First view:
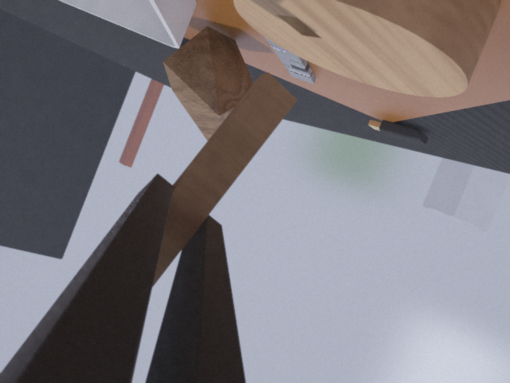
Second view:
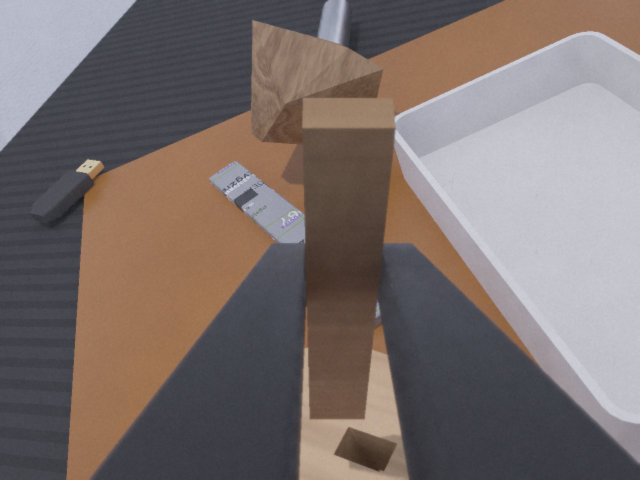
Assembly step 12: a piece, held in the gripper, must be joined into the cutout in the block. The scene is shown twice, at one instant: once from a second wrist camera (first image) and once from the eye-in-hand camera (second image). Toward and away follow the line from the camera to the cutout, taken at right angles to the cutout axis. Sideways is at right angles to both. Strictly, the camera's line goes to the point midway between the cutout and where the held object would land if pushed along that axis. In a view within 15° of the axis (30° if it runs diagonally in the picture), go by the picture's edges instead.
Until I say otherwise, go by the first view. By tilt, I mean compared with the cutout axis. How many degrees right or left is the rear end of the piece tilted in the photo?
15.5° left.
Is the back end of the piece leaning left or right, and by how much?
Left, 15.5°
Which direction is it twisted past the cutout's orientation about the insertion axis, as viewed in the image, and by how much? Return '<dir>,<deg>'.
counterclockwise,29.1
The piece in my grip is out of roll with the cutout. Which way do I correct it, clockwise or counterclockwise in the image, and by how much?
Clockwise, by 29.1°.
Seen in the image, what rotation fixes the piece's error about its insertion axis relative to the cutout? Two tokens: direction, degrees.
clockwise 29.1
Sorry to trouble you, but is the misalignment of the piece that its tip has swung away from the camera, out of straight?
Yes
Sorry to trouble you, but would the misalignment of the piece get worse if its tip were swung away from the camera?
Yes
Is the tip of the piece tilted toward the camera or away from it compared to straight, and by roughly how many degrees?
Away from the camera, 11.8°
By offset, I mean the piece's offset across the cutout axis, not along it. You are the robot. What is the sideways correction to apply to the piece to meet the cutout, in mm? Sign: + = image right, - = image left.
-1.1 mm
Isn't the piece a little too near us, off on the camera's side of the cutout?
No
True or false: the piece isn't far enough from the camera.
False
